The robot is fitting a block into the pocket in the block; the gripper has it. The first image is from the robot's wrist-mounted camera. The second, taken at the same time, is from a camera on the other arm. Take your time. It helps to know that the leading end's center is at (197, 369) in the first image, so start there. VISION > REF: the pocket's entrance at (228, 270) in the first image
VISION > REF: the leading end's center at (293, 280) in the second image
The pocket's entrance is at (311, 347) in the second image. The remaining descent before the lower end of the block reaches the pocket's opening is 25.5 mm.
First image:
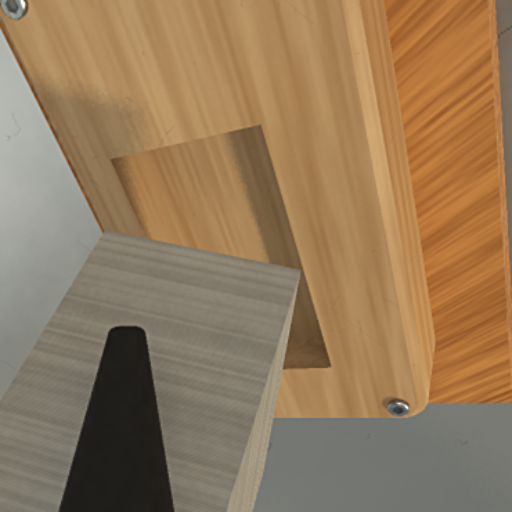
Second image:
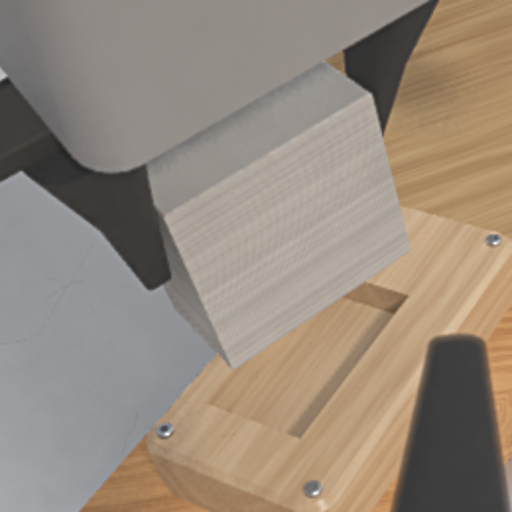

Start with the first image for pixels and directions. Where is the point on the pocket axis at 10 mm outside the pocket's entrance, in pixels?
(213, 304)

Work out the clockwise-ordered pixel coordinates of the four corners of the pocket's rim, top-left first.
(110, 159), (261, 124), (331, 367), (206, 371)

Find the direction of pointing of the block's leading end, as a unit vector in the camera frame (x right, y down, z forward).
[0.32, -0.75, 0.58]

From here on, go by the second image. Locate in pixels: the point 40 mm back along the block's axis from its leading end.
(247, 152)

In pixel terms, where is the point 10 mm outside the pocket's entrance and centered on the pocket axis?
(303, 320)

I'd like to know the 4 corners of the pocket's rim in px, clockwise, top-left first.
(321, 268), (409, 295), (300, 438), (206, 403)

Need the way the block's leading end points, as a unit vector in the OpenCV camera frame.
[0.11, 0.68, 0.73]

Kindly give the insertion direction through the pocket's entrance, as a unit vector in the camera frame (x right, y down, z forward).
[0.08, 0.71, 0.70]

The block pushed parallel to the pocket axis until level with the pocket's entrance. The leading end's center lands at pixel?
(315, 352)

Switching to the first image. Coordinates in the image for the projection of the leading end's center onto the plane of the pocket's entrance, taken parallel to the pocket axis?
(239, 274)

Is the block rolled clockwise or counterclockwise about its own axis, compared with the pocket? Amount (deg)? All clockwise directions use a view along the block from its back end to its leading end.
Clockwise, 23°

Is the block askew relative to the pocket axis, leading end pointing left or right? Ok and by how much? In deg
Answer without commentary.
Left, 2°

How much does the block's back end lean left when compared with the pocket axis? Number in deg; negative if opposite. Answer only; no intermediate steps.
-2

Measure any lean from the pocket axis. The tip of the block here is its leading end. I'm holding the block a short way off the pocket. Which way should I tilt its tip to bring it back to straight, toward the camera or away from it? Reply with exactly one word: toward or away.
away

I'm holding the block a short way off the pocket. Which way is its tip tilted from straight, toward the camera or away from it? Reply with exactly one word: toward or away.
toward

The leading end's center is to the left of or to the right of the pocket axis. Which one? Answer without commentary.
Right

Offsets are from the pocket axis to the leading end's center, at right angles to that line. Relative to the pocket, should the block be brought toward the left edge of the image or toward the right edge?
It should be brought toward the left edge.

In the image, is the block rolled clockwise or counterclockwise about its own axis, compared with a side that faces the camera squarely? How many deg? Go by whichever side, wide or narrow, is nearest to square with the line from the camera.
Counterclockwise, 13°
